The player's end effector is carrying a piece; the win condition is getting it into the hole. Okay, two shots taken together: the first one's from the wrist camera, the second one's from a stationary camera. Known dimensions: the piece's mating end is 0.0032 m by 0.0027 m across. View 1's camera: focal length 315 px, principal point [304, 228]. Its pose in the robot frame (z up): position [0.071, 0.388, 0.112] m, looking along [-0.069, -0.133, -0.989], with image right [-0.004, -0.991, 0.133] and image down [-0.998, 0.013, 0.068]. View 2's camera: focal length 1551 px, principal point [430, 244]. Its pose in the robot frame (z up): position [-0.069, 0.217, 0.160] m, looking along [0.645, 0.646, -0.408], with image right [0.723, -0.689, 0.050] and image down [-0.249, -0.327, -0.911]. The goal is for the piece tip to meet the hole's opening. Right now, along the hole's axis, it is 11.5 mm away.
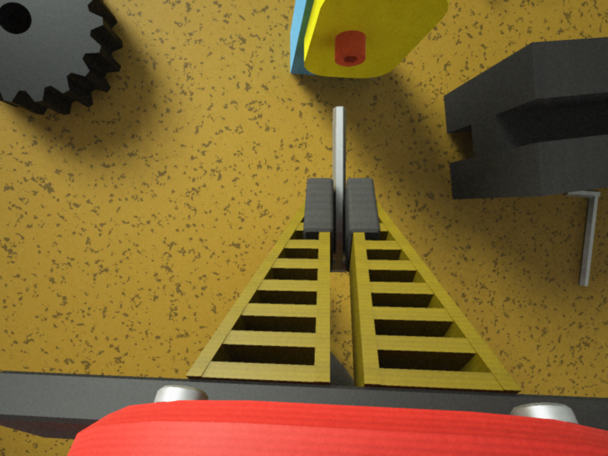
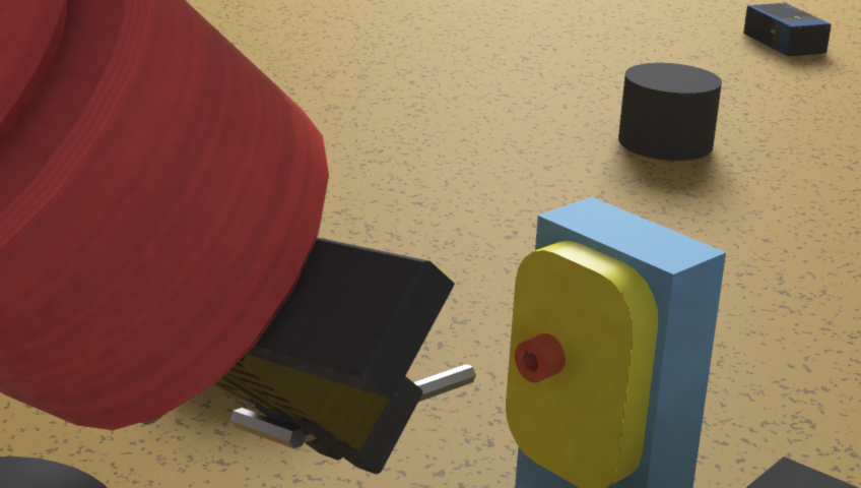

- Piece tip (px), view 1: [339, 108]
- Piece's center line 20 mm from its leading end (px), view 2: [378, 405]
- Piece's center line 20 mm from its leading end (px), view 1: [339, 192]
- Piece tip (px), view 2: [470, 373]
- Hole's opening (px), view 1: [350, 59]

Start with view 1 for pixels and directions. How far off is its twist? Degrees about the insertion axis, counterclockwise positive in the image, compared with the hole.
+12
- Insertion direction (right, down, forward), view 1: [0.00, -1.00, -0.07]
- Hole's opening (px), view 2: [530, 362]
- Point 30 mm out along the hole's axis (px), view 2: [397, 419]
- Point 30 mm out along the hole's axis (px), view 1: [348, 187]
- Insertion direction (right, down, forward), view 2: [0.73, -0.25, 0.64]

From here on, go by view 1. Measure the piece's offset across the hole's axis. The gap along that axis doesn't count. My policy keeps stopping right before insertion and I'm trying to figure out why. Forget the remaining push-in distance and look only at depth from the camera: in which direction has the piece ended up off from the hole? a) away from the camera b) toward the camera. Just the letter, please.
b

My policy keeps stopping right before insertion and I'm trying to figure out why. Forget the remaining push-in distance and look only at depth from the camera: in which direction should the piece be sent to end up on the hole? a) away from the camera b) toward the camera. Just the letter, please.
a

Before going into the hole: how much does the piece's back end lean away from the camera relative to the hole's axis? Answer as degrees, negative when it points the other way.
-3

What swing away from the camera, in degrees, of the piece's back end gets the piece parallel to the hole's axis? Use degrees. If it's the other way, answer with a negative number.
3
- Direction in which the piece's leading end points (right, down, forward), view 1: [0.00, -1.00, -0.01]
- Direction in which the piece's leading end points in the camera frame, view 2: [0.73, -0.19, 0.66]
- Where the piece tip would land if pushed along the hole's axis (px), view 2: [519, 352]

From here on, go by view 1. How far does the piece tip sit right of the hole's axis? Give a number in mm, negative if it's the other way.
-2.4

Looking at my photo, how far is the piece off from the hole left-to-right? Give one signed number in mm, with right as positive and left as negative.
-2.4 mm
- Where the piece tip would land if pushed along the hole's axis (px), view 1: [339, 57]
